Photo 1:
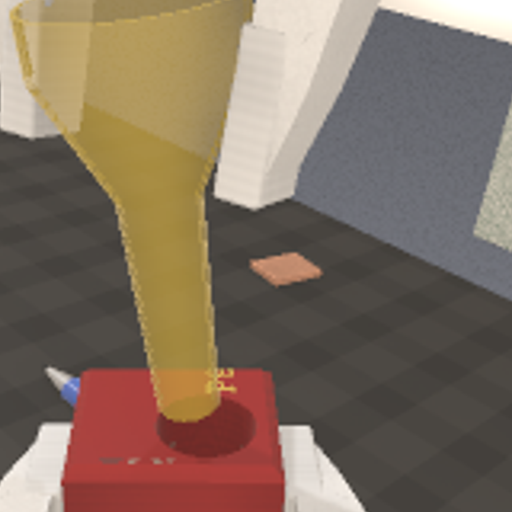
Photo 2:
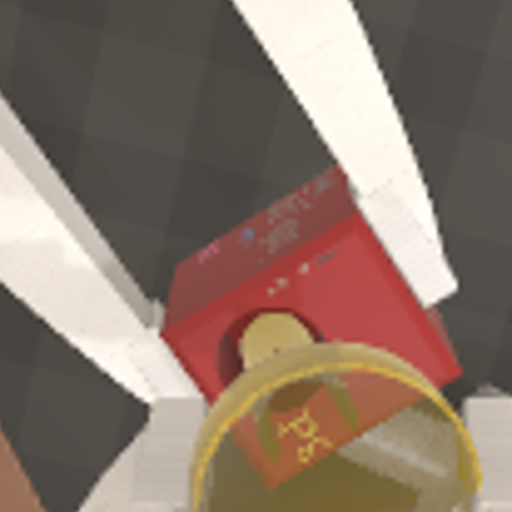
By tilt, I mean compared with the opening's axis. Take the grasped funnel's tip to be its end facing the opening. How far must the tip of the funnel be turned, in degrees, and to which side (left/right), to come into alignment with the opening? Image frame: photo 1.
7 degrees, left
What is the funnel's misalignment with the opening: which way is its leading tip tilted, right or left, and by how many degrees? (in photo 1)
Right, 7 degrees
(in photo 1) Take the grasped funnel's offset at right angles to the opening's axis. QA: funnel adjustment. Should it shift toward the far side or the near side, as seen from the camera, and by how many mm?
Far side, 5 mm
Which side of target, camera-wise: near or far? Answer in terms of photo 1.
Near.
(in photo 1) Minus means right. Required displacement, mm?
-4 mm
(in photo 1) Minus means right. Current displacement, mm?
4 mm
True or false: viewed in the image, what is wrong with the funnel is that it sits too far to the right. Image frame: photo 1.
False
